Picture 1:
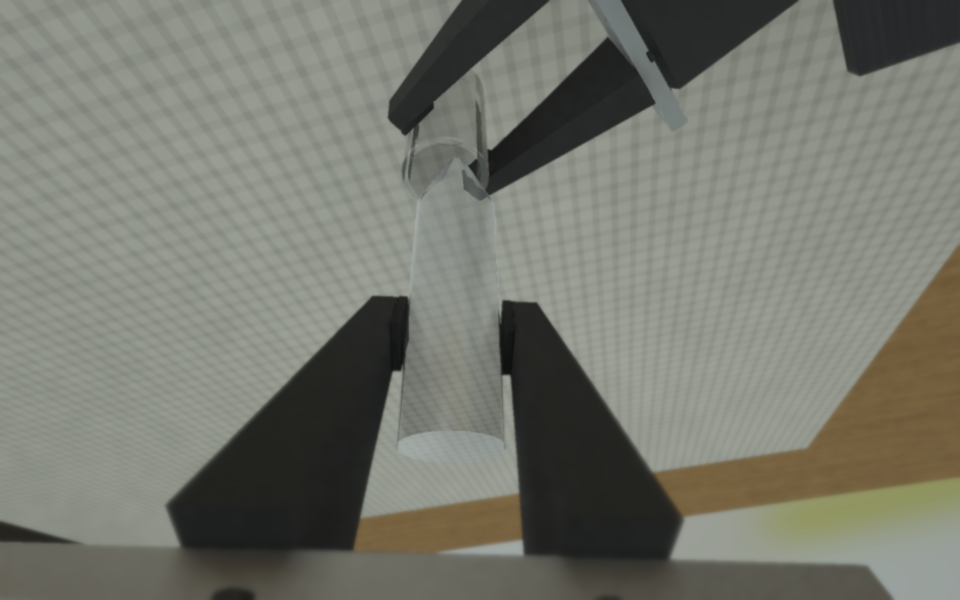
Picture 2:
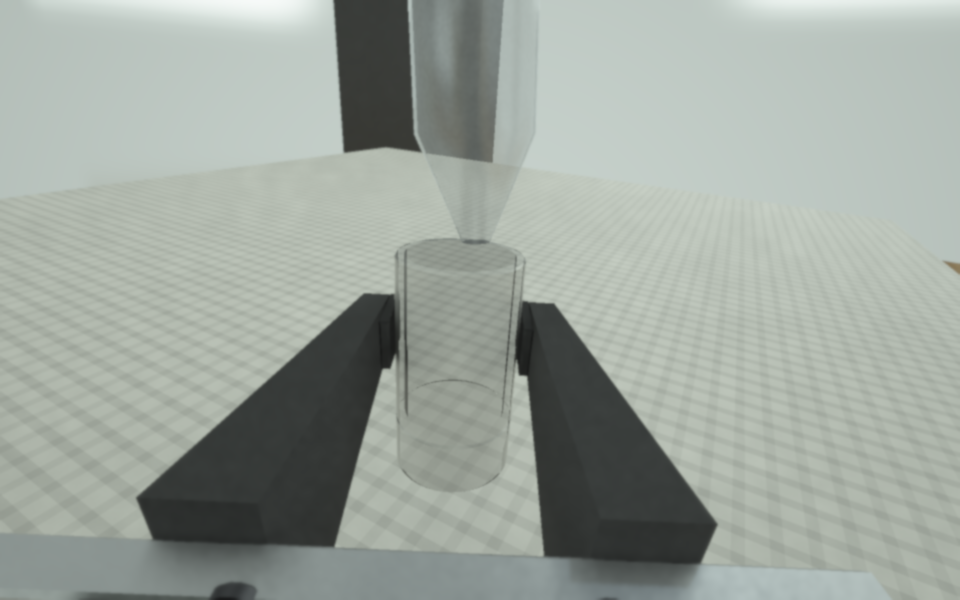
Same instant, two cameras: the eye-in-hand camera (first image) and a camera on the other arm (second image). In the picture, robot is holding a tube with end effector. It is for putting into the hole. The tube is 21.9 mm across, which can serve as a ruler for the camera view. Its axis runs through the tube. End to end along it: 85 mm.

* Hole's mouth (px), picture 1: (445, 176)
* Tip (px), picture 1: (456, 165)
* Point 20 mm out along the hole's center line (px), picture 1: (443, 217)
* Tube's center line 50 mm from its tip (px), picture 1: (454, 301)
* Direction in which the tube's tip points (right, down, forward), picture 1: [-0.01, -0.83, 0.56]
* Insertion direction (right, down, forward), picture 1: [-0.02, -0.78, 0.63]
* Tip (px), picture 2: (476, 241)
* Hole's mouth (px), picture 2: (460, 253)
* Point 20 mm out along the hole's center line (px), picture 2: (465, 156)
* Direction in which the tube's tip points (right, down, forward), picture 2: [0.01, 0.95, 0.31]
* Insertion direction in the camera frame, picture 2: [-0.06, 0.93, 0.37]
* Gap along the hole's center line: 0.5 cm
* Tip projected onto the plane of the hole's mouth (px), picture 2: (474, 265)
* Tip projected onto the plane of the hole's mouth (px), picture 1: (457, 155)
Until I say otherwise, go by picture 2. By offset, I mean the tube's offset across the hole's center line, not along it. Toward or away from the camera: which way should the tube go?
Away from the camera
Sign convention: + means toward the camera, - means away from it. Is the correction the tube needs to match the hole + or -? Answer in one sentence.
The correction is -.
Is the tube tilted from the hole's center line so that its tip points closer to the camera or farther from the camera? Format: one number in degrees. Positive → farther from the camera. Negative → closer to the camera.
-4
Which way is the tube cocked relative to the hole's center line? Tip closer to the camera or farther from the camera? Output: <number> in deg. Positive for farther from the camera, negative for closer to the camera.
-4
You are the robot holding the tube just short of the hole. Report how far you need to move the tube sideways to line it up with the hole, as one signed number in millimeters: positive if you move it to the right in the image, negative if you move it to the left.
-3 mm
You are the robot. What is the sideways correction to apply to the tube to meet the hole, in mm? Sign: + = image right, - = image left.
-3 mm
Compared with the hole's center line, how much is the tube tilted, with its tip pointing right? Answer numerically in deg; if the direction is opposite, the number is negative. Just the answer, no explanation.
4
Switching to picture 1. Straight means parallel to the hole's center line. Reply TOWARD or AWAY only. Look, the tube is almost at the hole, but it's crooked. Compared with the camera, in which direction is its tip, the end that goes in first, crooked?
TOWARD
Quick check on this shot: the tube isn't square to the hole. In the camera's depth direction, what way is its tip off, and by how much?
Toward the camera, 5°
